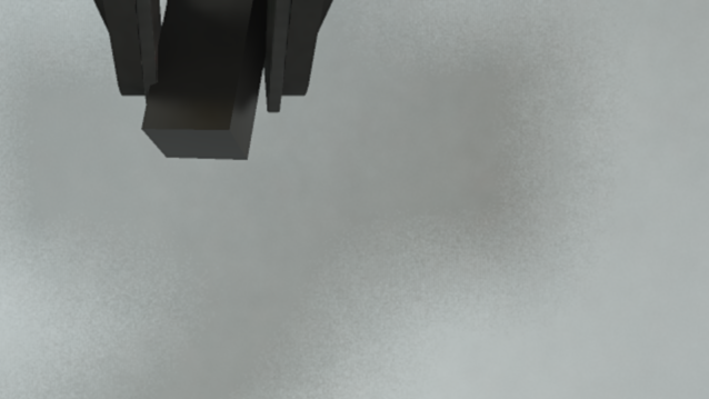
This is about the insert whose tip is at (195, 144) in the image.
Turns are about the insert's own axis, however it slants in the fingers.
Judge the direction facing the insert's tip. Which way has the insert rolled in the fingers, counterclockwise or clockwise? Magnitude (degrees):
Counterclockwise, 18 deg
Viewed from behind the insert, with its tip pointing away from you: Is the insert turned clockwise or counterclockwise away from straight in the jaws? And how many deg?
Clockwise, 18 deg
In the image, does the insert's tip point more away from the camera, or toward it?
Toward
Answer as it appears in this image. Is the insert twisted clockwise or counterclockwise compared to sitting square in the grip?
Counterclockwise
